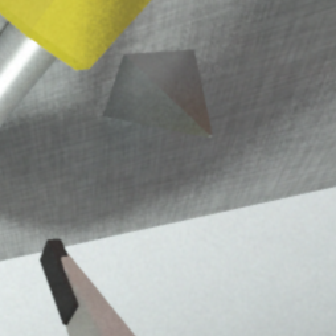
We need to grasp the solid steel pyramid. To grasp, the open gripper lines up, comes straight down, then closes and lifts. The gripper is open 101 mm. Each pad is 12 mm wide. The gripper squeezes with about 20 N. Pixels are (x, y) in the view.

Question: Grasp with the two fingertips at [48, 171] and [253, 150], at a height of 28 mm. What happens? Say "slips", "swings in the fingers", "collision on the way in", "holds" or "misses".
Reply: misses
